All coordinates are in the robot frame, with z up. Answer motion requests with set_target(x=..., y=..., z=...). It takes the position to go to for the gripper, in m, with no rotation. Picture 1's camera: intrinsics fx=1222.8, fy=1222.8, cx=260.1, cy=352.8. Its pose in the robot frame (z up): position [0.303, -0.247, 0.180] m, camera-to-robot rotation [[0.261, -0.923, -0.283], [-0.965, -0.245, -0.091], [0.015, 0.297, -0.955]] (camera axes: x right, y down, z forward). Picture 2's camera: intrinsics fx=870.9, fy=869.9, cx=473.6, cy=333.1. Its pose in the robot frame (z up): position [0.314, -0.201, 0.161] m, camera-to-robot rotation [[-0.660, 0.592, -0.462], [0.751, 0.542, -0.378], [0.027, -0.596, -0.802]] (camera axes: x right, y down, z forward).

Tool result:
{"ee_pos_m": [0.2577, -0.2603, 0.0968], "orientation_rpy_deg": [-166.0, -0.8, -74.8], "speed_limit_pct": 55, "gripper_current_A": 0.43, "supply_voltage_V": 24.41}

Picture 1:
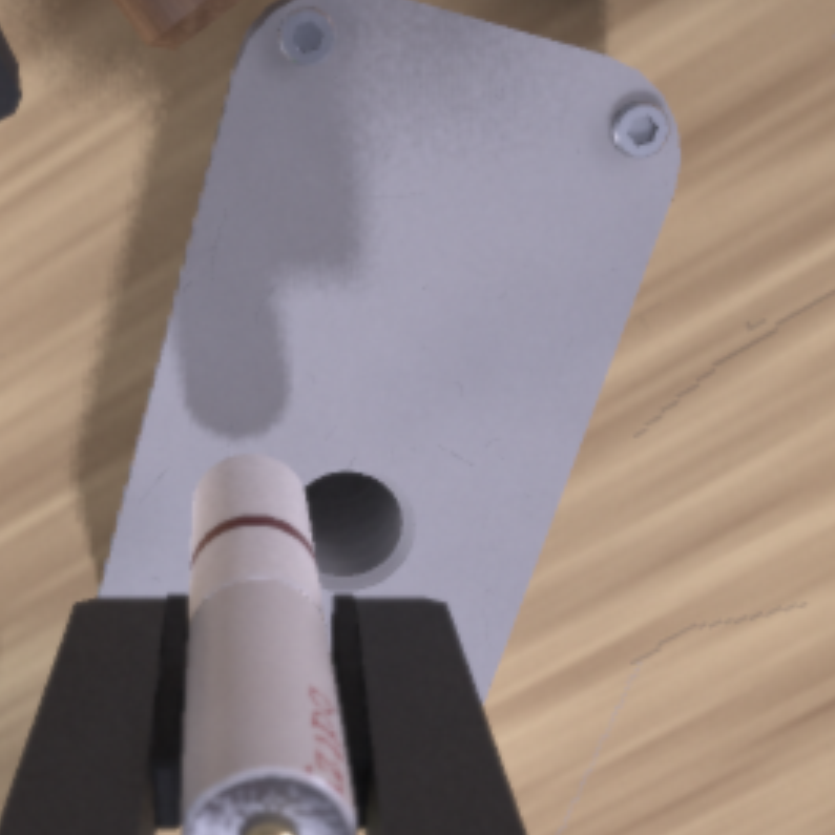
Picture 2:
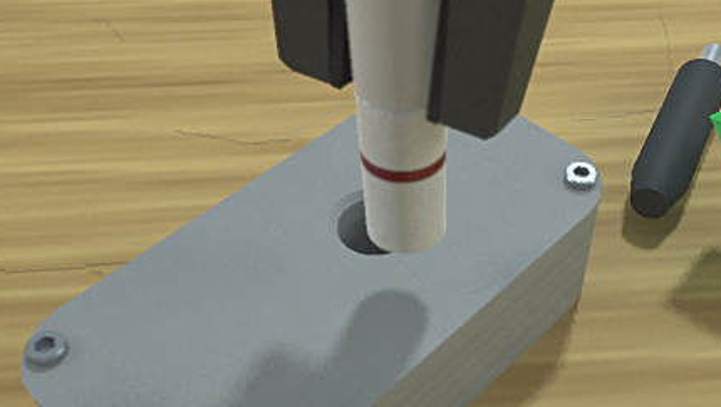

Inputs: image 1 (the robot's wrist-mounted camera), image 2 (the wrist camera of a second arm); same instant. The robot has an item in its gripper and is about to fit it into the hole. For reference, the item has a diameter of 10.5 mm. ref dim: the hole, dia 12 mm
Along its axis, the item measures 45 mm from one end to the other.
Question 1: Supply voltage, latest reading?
24.41 V
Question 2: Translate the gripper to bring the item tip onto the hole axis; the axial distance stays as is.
set_target(x=0.2529, y=-0.2719, z=0.0968)
